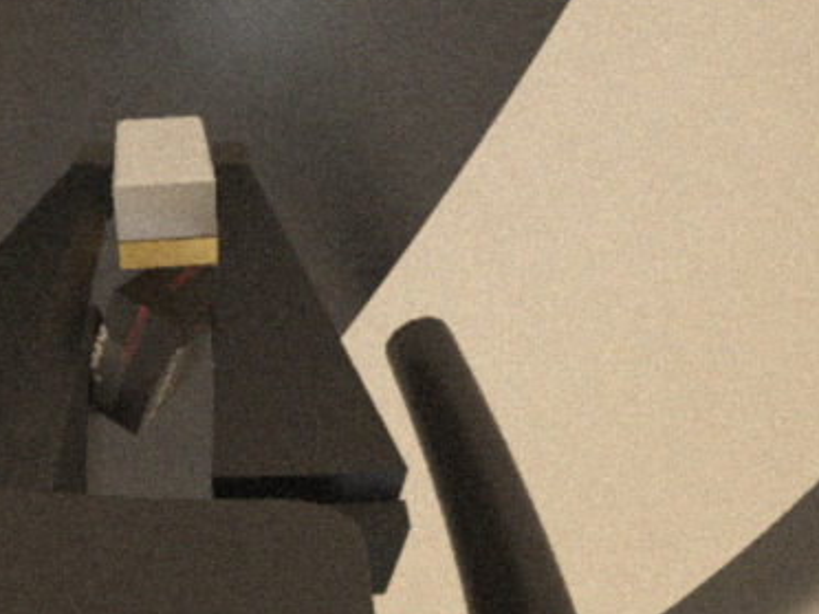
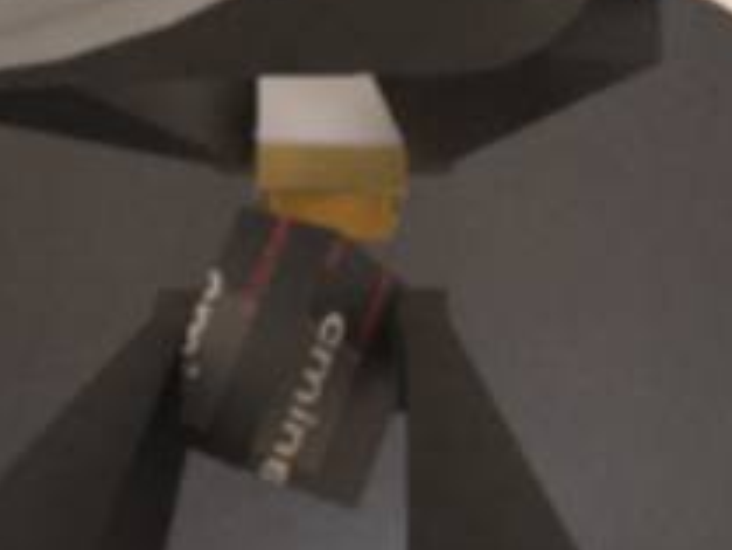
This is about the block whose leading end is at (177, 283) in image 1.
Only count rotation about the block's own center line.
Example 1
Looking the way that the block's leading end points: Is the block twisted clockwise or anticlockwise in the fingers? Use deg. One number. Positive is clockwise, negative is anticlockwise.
-26
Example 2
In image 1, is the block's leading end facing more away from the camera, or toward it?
Toward
